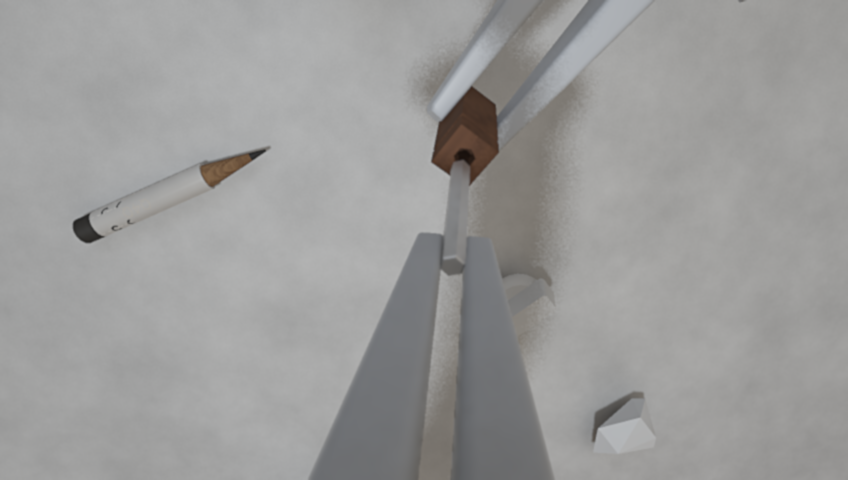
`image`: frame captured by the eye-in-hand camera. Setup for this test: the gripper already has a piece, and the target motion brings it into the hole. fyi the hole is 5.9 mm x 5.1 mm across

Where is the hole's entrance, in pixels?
[464, 157]
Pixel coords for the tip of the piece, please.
[460, 168]
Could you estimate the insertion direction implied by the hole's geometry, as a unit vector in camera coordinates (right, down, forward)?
[0.09, -0.53, 0.84]
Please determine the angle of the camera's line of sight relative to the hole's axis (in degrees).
23°
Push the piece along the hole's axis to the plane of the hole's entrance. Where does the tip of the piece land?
[460, 162]
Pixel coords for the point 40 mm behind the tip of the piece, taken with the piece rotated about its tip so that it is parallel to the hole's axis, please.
[453, 253]
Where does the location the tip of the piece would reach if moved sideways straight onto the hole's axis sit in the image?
[464, 163]
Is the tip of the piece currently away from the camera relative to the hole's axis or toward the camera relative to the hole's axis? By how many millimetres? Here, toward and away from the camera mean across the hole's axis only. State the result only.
away, 1 mm
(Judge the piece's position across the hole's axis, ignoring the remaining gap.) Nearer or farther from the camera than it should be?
farther
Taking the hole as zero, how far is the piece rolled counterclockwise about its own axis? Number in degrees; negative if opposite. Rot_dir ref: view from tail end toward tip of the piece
21
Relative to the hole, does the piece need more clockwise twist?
Yes.
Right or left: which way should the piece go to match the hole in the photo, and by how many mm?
Right, 1 mm
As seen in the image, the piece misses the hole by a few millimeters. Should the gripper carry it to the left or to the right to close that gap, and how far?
To the right, 1 mm
